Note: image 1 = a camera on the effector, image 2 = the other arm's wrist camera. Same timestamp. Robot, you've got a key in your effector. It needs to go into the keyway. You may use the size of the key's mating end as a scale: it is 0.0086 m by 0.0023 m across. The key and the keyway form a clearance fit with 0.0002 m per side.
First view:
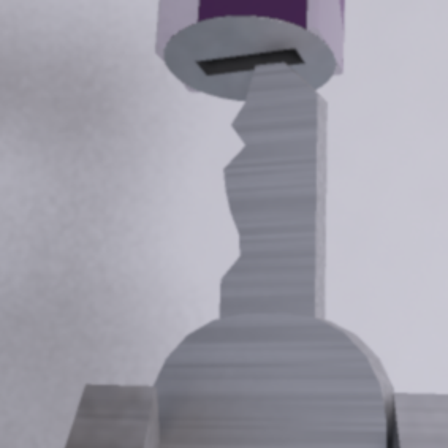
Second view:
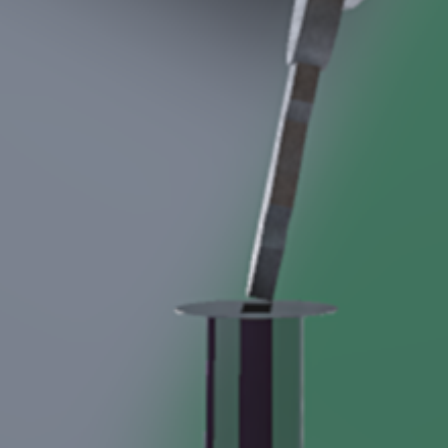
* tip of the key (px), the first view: (275, 68)
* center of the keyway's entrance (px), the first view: (250, 61)
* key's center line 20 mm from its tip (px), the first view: (271, 304)
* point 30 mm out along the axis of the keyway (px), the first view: (232, 409)
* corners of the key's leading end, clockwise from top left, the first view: (255, 65), (284, 62), (294, 70), (266, 73)
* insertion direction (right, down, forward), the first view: [0.03, -0.96, 0.29]
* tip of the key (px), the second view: (259, 297)
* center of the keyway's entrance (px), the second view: (256, 308)
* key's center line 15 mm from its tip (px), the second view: (292, 130)
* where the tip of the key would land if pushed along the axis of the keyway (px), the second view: (259, 306)
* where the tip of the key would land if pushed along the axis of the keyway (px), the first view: (275, 59)
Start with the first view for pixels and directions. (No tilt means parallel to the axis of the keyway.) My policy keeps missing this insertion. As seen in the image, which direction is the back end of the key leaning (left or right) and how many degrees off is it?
Right, 1.8 degrees
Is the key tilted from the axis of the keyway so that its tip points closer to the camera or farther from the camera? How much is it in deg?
11.6 deg closer
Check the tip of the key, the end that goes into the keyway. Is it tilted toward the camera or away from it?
Toward the camera
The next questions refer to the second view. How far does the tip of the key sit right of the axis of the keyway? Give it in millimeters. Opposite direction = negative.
0.3
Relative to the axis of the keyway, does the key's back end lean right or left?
right
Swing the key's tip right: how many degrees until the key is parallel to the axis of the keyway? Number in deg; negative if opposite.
11.3
